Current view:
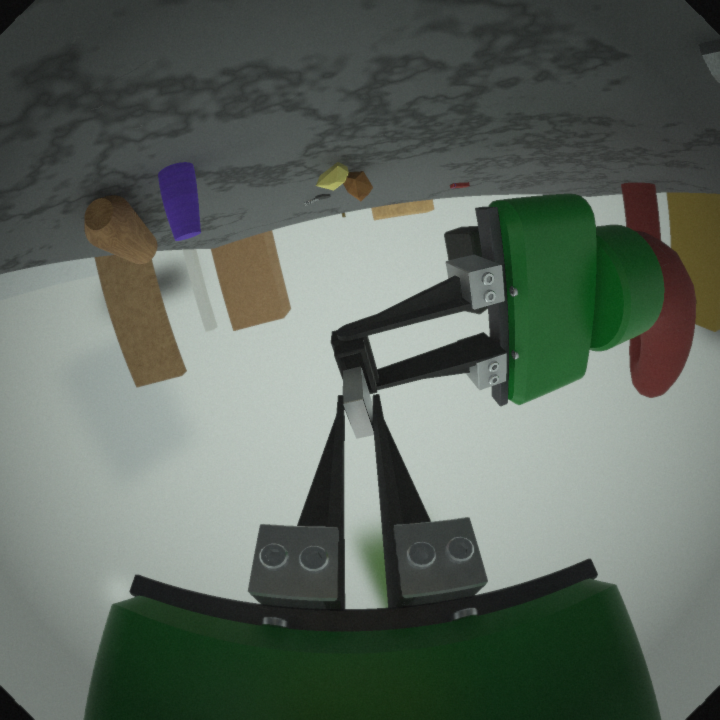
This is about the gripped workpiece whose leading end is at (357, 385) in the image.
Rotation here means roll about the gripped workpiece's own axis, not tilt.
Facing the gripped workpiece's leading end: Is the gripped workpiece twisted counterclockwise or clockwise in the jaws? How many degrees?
14.8° clockwise

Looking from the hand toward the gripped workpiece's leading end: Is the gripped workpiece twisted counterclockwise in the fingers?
Yes

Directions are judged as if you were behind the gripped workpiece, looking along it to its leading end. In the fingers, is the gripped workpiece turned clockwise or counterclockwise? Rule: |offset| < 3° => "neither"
Counterclockwise
